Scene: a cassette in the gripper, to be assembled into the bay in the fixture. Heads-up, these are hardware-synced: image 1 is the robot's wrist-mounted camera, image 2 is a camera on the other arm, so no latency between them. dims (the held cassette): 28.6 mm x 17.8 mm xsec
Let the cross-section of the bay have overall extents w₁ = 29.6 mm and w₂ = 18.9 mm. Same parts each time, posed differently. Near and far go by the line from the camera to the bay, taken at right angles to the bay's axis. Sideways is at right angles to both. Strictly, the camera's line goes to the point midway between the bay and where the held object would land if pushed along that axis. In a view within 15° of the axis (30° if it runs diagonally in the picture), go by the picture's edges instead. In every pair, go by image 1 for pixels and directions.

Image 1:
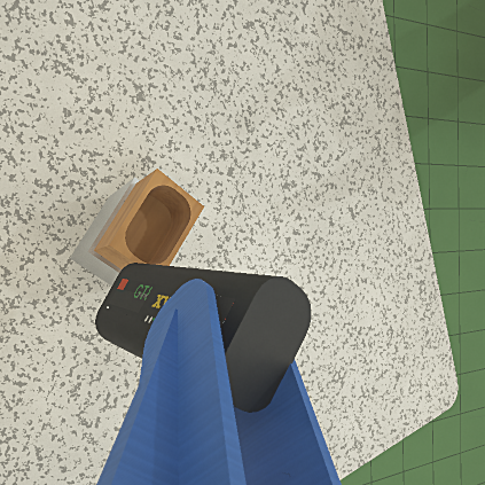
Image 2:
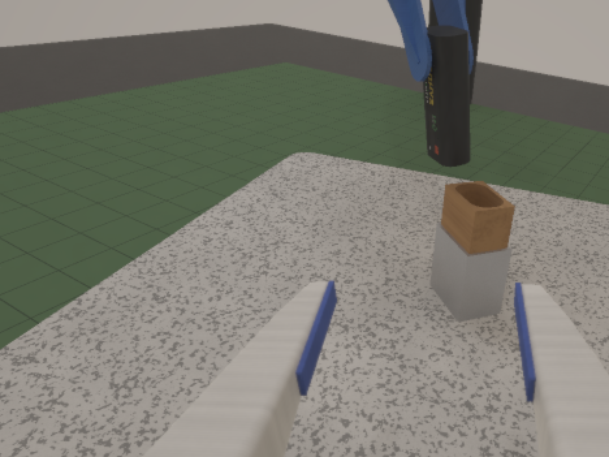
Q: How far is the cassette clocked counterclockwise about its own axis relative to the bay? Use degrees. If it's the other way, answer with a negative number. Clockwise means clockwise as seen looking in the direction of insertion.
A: 2.5
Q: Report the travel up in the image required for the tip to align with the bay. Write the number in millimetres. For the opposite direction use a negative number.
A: 25.9
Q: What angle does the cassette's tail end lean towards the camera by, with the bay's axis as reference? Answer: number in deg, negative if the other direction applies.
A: -6.5
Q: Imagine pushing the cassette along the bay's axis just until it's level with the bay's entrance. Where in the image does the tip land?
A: (121, 303)

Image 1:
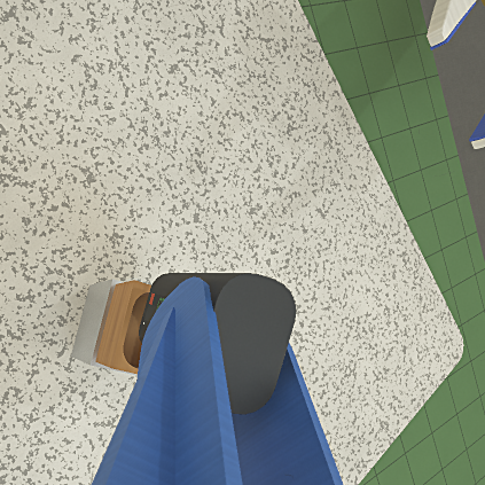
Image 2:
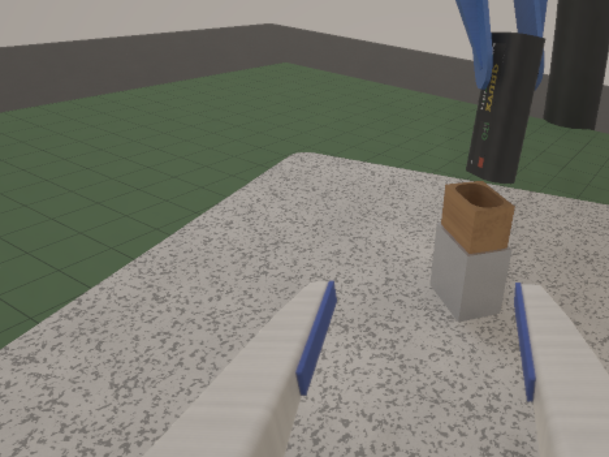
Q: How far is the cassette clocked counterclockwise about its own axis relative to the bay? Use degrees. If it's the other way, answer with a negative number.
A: 0.1
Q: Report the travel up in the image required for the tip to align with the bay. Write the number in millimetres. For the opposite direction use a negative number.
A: -6.5
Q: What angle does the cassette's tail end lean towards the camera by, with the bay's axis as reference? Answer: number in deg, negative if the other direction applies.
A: 9.7
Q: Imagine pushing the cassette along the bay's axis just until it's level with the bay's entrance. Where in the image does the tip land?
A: (154, 314)

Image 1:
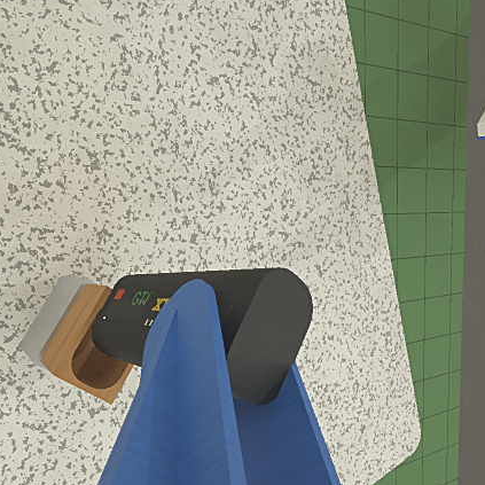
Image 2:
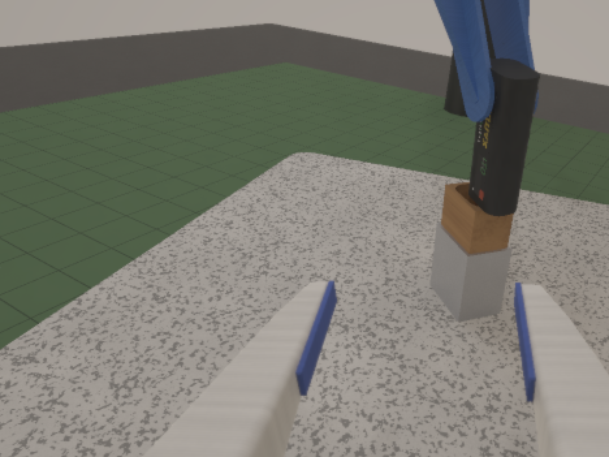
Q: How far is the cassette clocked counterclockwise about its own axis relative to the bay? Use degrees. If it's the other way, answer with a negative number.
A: 0.0
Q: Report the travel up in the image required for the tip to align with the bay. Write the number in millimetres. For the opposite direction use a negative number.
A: -11.3
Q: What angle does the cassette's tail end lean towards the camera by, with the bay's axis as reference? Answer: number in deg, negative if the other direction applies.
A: -5.3
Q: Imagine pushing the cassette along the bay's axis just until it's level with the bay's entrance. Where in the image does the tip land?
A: (123, 316)

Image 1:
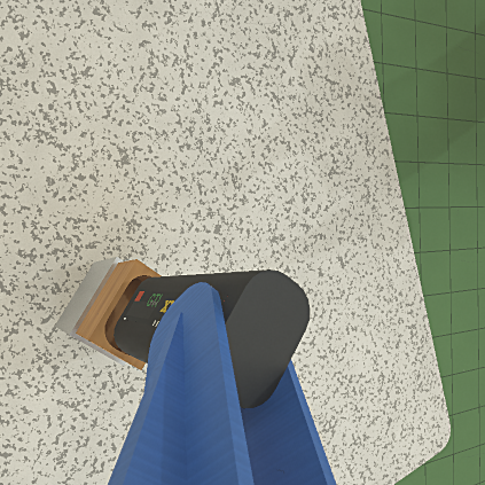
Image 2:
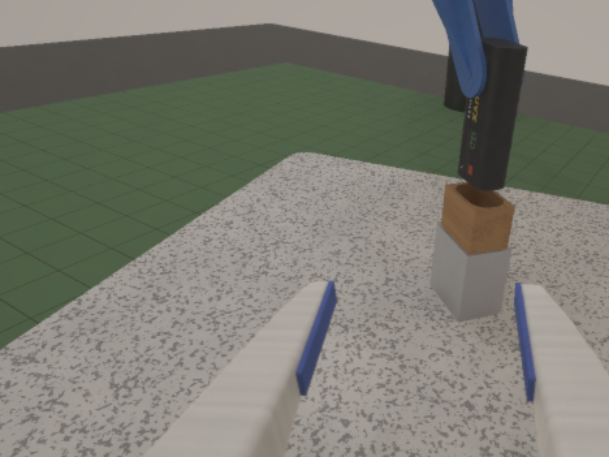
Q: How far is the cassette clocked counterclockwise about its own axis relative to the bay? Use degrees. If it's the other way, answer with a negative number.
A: 0.0
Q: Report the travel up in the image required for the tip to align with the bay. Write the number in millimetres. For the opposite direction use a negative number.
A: 0.3
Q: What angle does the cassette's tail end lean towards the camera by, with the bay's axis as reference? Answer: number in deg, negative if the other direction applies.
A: 0.0
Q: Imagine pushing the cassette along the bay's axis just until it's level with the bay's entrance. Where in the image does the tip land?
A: (140, 316)
